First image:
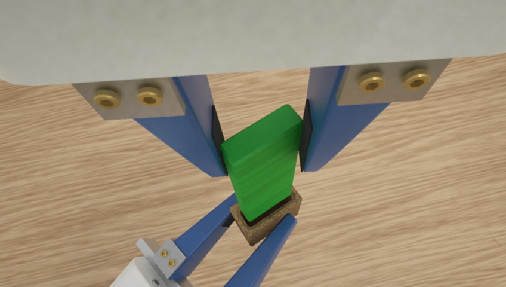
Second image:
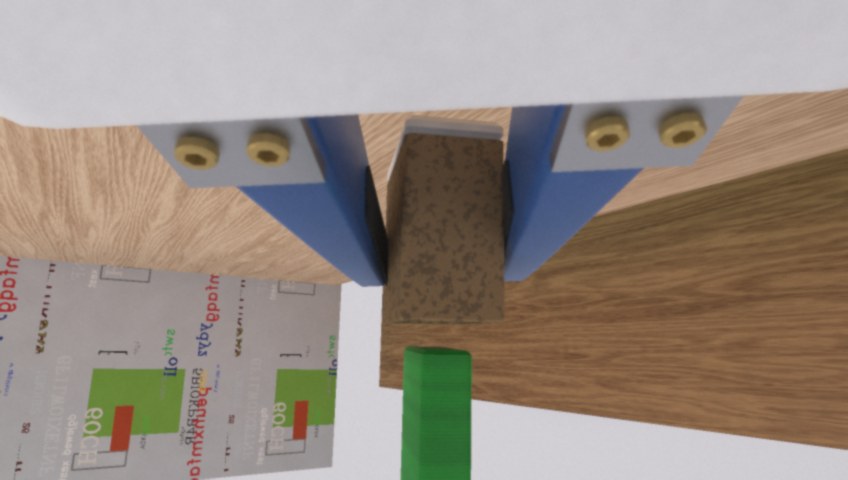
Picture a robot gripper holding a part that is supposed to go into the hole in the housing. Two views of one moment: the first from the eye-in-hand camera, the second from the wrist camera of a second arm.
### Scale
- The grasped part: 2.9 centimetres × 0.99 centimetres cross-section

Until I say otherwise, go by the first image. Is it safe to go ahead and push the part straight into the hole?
Yes. It's lined up and straight, so guide it straight in.
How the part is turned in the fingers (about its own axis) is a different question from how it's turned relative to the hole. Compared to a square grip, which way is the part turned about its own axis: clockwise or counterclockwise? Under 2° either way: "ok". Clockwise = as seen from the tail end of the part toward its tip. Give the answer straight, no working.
Counterclockwise
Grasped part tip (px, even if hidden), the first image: (265, 201)
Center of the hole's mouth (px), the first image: (266, 203)
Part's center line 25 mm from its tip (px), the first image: (265, 186)
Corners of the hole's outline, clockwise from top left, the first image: (237, 210), (281, 181), (293, 197), (249, 227)
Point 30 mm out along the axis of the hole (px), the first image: (265, 187)
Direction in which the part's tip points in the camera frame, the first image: [0.05, 0.44, 0.89]
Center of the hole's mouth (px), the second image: (434, 322)
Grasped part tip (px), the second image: (434, 348)
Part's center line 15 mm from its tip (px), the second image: (433, 420)
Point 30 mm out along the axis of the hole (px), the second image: (432, 468)
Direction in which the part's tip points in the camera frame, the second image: [0.02, -0.98, 0.17]
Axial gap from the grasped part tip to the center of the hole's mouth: 5.4 mm
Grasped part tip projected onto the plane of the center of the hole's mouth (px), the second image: (434, 322)
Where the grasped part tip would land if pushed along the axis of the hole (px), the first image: (266, 203)
